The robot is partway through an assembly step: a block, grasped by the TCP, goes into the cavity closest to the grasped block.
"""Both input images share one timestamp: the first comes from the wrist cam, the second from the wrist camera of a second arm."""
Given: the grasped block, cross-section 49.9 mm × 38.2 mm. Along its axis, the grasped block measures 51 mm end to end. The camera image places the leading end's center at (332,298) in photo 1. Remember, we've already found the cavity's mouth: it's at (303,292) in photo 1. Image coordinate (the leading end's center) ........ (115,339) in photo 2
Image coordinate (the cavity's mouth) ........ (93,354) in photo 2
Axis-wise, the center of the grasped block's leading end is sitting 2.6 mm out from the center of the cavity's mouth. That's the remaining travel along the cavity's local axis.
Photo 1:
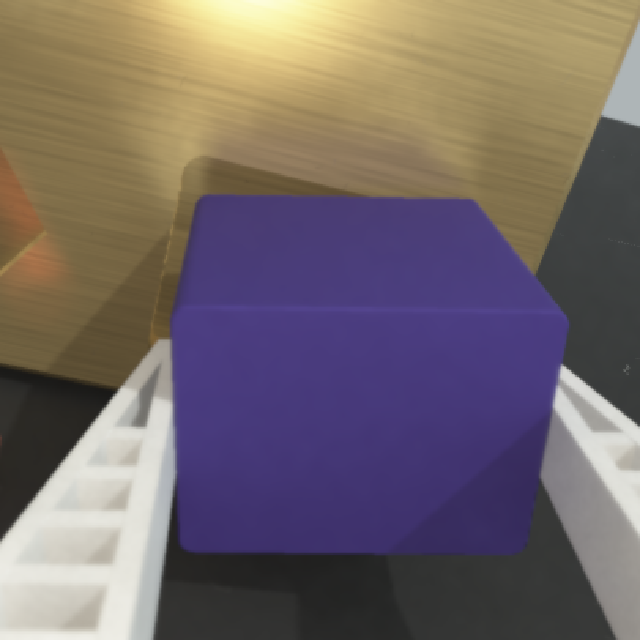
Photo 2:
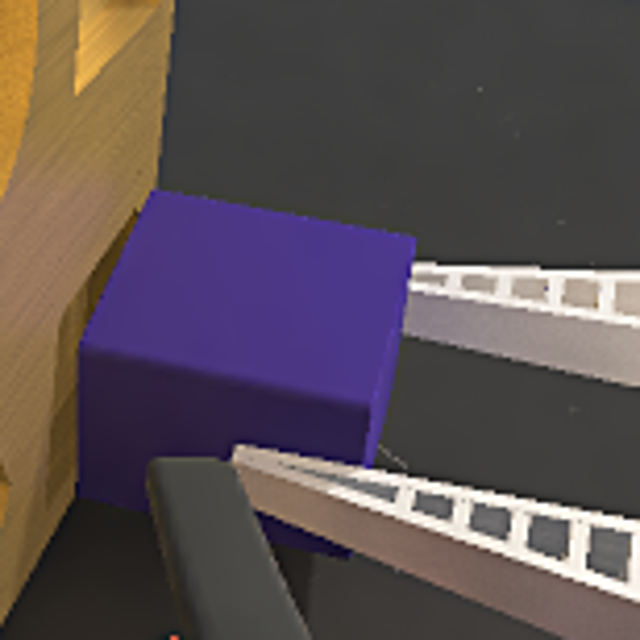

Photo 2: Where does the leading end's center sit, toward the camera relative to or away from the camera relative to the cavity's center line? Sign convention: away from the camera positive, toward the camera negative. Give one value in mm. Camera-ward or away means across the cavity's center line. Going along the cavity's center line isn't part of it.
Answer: 3.8
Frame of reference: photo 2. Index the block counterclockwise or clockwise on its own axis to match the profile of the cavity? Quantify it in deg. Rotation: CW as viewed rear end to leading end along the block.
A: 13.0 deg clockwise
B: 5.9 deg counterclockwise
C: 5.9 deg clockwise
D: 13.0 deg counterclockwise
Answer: A
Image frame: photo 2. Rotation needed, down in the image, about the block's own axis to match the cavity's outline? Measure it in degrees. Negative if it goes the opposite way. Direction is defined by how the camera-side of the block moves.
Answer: -13.0
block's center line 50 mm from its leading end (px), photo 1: (360,438)
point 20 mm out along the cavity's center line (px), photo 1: (309,337)
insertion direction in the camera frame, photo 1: [-0.01, -0.46, 0.89]
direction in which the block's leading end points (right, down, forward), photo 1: [-0.01, -0.46, 0.89]
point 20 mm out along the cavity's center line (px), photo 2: (197,376)
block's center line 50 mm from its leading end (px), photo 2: (380,395)
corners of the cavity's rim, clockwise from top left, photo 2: (139,202), (122,384), (43,520), (59,318)
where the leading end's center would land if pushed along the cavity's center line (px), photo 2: (101,336)
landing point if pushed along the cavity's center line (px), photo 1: (331,292)
